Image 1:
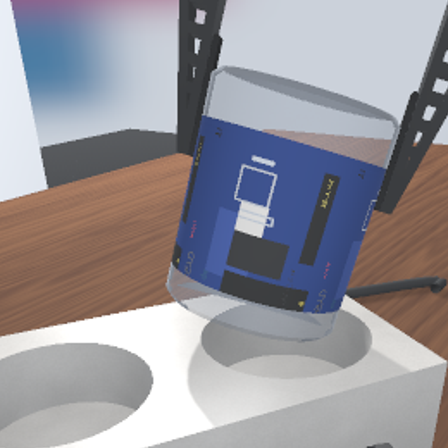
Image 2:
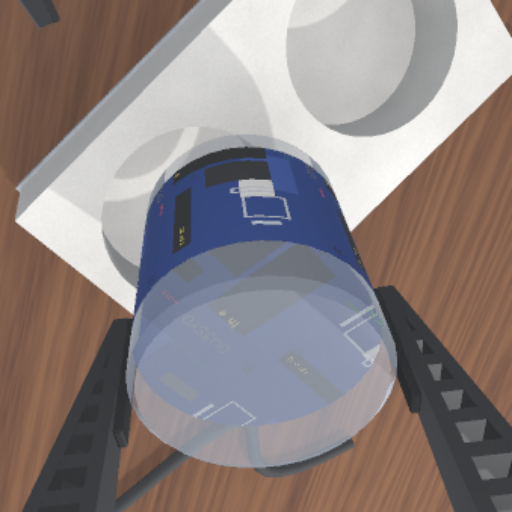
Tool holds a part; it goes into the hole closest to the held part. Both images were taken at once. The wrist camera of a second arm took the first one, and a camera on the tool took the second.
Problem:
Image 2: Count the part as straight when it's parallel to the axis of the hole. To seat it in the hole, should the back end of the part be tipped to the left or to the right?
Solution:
right

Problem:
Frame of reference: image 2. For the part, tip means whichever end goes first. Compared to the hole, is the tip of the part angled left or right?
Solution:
Right.

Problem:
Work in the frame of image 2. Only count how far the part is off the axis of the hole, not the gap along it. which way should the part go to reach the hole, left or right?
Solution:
left

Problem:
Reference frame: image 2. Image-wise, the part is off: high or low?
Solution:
High

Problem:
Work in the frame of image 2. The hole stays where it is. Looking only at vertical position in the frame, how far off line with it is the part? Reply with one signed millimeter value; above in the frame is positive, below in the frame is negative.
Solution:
+2.2 mm

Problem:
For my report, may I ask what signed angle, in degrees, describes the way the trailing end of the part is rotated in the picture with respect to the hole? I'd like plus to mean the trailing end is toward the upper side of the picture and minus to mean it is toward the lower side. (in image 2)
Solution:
-13°

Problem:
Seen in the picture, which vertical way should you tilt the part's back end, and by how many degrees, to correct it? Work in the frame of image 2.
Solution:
Up, 13°

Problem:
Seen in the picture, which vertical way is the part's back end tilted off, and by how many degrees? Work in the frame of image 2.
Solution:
Down, 13°
